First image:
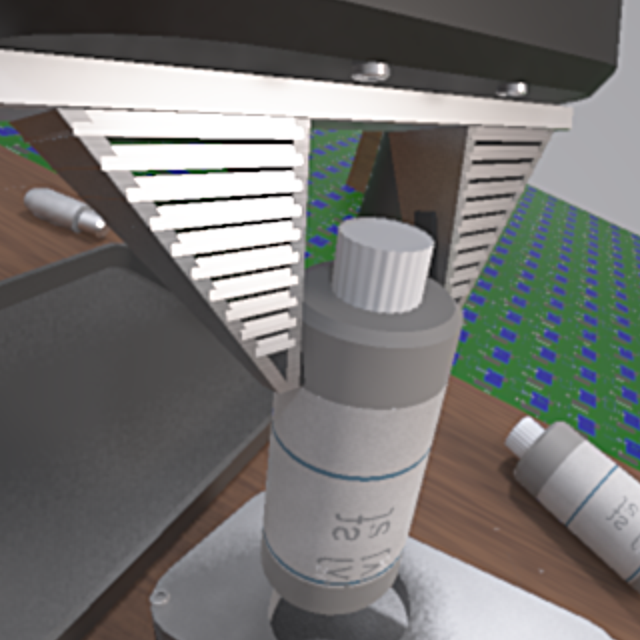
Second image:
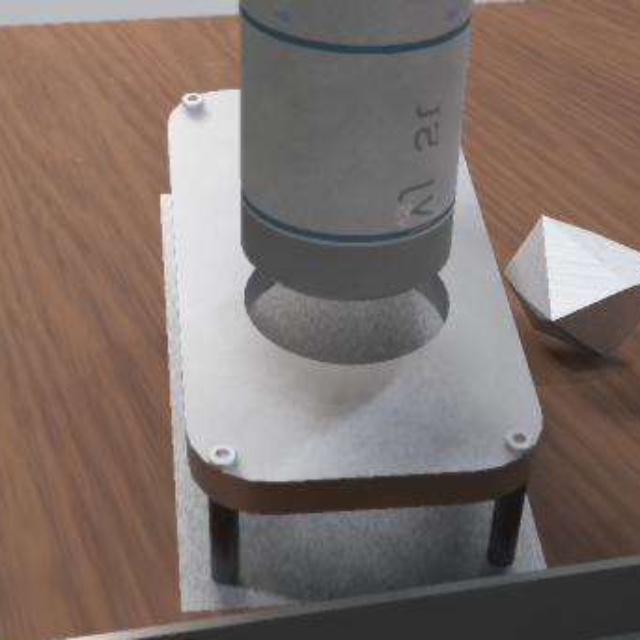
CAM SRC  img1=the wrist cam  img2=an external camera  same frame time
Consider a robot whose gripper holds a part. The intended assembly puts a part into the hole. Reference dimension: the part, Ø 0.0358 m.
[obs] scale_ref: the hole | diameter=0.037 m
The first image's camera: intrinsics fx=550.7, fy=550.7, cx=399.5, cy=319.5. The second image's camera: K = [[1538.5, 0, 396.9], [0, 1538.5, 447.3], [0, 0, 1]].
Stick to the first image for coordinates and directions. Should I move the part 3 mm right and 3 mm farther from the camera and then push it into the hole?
No. That move goes the wrong way. Tilt the part's back end 5.1 deg left and 3.8 deg farther from the camera, pivoting on its leading end. Move the part 3 mm right and 3 mm closer to the camera. Then push it straight in.

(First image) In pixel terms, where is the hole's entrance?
(340, 603)

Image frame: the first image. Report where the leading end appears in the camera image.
(330, 554)

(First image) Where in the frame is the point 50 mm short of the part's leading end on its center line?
(357, 399)

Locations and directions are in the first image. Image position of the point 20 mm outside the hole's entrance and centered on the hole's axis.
(343, 546)

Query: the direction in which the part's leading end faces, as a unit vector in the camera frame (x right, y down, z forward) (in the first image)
[-0.18, 0.87, 0.45]

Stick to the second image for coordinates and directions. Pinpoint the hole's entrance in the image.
(347, 297)

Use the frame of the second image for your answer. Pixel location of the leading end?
(345, 252)

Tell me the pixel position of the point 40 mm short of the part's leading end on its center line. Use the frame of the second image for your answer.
(354, 28)

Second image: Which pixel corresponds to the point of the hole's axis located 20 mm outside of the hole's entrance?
(351, 205)

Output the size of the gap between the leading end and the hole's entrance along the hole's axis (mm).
14 mm

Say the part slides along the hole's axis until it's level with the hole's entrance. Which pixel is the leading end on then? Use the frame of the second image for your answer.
(342, 313)

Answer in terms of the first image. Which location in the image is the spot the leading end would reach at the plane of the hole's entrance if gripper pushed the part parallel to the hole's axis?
(329, 591)

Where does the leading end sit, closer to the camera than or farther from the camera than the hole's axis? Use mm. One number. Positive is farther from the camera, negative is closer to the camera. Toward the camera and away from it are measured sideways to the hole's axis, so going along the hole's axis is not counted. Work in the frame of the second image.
-5
